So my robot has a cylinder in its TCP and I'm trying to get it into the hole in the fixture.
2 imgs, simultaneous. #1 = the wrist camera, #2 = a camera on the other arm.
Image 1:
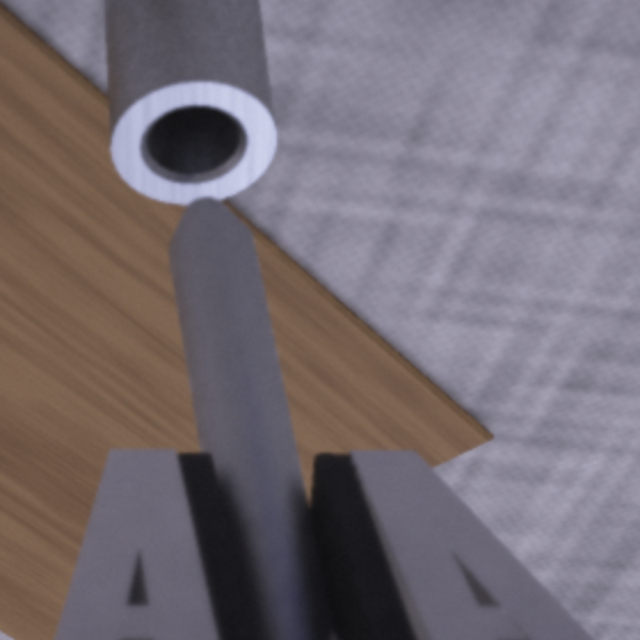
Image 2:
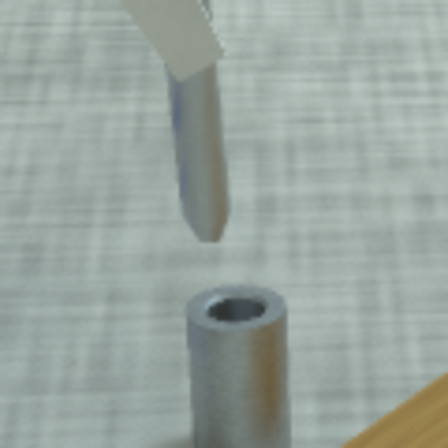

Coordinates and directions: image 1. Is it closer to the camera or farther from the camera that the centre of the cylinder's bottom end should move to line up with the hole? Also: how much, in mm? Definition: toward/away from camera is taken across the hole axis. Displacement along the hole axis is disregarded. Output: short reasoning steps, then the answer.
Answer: Image 1: tip at [204, 211], hole at [193, 145]
Image 2: tip at [209, 238], hole at [236, 307]
Let g be the gap along the axis, d the offset away from image 1's camera, and s the offset to the right in image 1
s ≈ 0.3 mm
In image 1 it looks 4.7 mm out along the axis: 0.69 g + 0.73 d = 4.7
In image 2 it looks -2.7 mm across the axis (right is positive): 0.96 d - 0.28 s = -2.7
Solving: g = 9.7 mm, d = -2.7 mm
Final answer: 2.7 mm farther

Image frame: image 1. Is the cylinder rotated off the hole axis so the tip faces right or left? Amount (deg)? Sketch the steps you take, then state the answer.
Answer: Tip at [204, 211]
30 mm back along its center line: [266, 550]
If it were straight, that would be at [236, 561]
The difference has a component of 31.2 px right
At about 16.46 px/mm, that's 31.2 / 16.46 = 1.9 mm
Its rear end leans asin(1.9 / 30) = 4° that way, so its tip points left
Final answer: 4° left

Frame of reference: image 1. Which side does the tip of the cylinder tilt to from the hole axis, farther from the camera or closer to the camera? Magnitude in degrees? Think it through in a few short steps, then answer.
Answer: Tip at [204, 211]
30 mm back along its center line: [266, 550]
If it were straight, that would be at [236, 561]
The difference has a component of 7.8 px closer to the camera
At about 9.25 px/mm, that's 7.8 / 9.25 = 0.8 mm
Its rear end leans asin(0.8 / 30) = 2° that way, so its tip points farther from the camera
Final answer: 2° farther
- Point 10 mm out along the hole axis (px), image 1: [202, 241]
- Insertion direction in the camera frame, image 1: [-0.01, -0.79, 0.61]
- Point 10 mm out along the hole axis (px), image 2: [232, 234]
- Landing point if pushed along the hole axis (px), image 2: [213, 309]
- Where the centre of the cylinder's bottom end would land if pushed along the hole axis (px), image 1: [196, 117]
